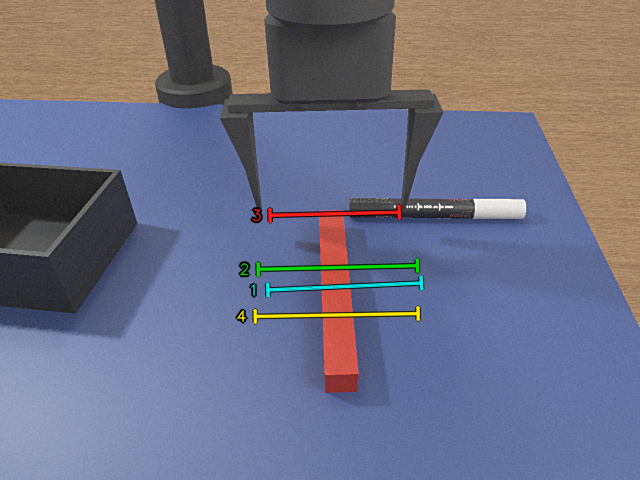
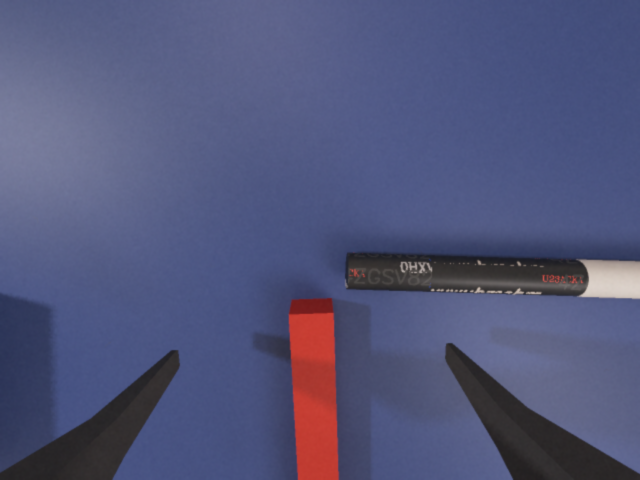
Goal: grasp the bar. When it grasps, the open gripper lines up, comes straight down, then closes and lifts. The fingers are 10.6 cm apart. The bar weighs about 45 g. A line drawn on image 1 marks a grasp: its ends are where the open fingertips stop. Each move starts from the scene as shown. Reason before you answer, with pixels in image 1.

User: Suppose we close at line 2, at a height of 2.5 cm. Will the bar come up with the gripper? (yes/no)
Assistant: Open fingertips: (258, 269) and (417, 265)
Way in: clear.
Between the pads: nothing. They close 0.8 cm short of it.
Answer: no

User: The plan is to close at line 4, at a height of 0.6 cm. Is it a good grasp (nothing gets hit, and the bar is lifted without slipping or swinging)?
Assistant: Open fingertips: (255, 316) and (418, 313)
Way in: clear.
The fingers overlap it by 1.1 cm from their tips.
Width at the pads: 1.8 cm
Once gripped, the pads press on it head-on.
Weight: about 45 g
Center of mass: (335, 287), 2.3 cm horizontally from the middle of where it's gripped
The pads can hold that.
Answer: Yes
